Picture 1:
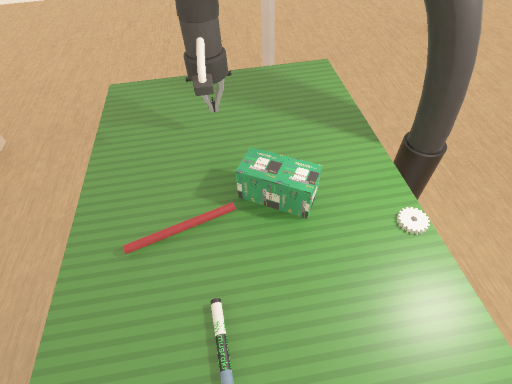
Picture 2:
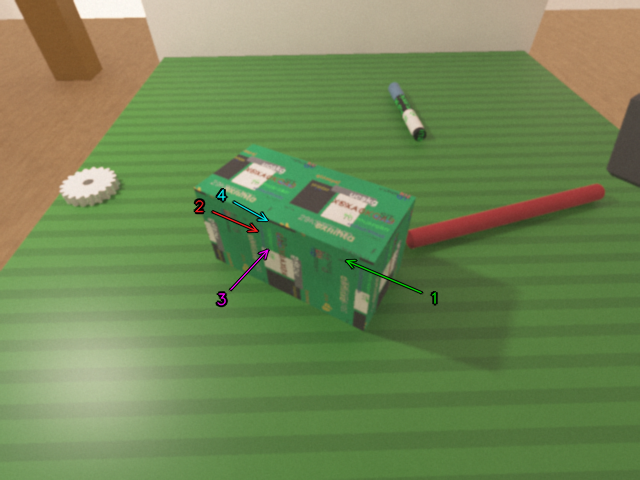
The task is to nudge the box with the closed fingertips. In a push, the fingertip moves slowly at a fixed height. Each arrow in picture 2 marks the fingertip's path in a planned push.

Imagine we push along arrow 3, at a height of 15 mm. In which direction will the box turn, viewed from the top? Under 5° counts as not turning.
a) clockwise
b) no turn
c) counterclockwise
a
